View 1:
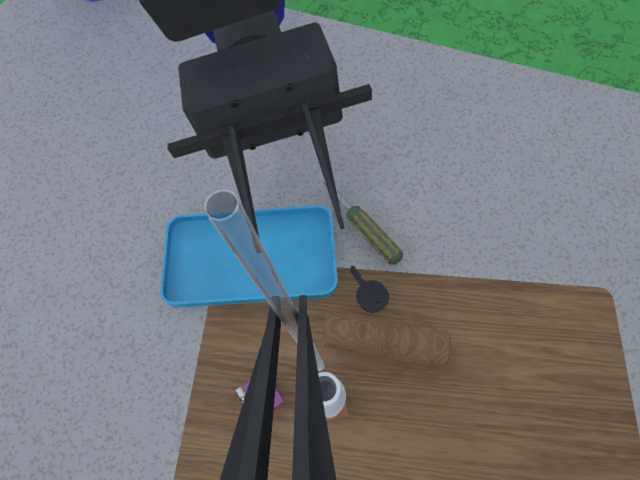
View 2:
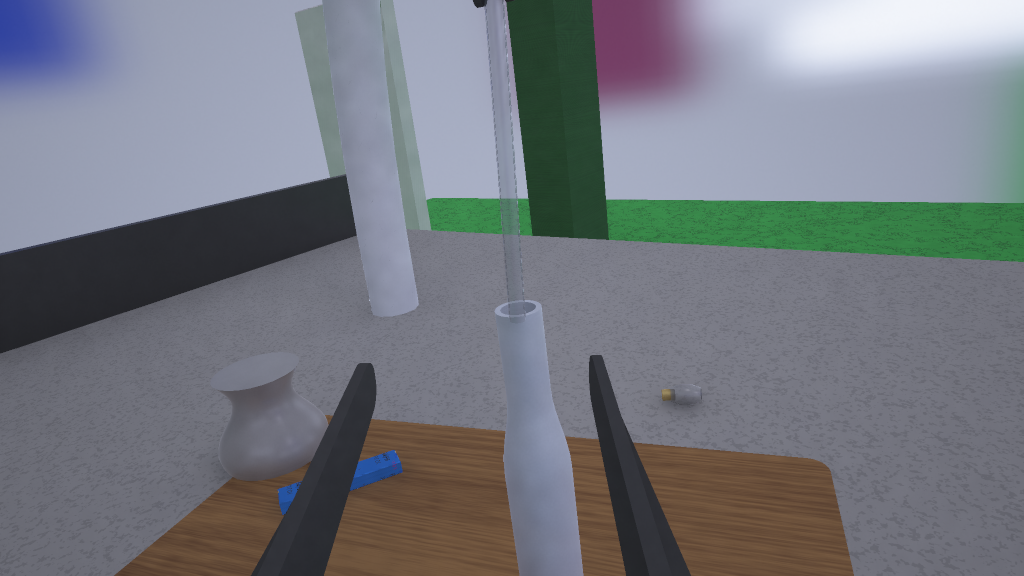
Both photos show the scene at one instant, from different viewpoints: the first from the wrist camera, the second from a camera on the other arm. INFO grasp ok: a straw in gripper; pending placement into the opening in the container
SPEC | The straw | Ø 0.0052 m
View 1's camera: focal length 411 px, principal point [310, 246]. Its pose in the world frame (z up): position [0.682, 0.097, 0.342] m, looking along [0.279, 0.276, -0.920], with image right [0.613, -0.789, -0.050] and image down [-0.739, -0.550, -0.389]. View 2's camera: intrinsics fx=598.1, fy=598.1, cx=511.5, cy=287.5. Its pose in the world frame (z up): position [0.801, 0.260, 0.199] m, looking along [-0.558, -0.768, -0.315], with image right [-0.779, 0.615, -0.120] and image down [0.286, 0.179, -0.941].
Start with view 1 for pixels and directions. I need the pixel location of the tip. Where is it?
[319, 365]

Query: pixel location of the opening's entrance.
[324, 388]

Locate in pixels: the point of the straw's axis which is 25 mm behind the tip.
[314, 357]

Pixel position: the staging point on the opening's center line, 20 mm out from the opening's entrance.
[323, 385]

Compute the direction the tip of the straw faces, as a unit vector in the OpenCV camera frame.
[0.11, 0.41, 0.91]

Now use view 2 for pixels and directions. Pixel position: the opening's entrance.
[518, 308]

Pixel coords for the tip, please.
[517, 319]

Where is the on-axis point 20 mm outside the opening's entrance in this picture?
[510, 250]

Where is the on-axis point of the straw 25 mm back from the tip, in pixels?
[511, 243]

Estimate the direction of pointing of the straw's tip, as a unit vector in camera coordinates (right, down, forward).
[0.07, 0.93, 0.35]

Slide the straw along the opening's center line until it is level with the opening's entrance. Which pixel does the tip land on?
[517, 320]

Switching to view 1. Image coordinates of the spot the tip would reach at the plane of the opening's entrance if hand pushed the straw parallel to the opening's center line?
[319, 365]

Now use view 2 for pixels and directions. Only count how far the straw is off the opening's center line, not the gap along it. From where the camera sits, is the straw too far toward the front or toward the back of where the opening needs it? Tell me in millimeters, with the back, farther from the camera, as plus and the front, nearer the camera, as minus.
-11.1 mm

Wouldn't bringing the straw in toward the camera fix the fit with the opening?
No

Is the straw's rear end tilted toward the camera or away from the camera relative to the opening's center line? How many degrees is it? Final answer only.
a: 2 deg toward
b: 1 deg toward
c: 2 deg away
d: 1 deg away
a

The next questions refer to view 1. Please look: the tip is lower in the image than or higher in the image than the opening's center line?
Higher
